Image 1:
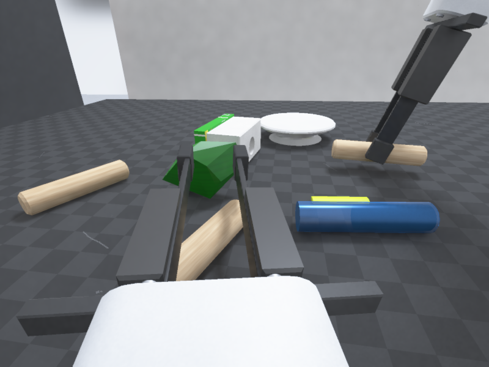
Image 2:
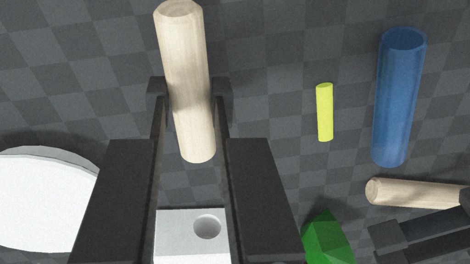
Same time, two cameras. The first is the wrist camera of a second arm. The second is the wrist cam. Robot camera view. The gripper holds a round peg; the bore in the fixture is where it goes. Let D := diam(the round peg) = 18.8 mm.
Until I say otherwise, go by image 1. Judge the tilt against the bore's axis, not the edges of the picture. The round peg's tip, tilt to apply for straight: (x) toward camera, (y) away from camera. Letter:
y
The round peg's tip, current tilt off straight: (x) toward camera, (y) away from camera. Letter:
x
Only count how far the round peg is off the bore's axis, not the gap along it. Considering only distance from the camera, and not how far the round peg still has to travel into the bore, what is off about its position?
It is too far from the camera
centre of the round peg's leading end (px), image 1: (332,148)
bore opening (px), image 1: (251,145)
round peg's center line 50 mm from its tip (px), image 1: (386,153)
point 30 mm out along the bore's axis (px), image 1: (279,148)
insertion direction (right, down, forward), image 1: [-0.95, -0.13, 0.29]
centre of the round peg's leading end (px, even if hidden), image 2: (198,152)
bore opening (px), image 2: (207,226)
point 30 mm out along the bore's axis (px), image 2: (208,202)
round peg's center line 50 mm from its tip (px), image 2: (187,75)
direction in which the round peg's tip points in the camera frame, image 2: [0.03, 0.70, 0.71]
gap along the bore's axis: 82 mm
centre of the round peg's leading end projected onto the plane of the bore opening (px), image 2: (197,229)
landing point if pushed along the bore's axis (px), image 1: (253,141)
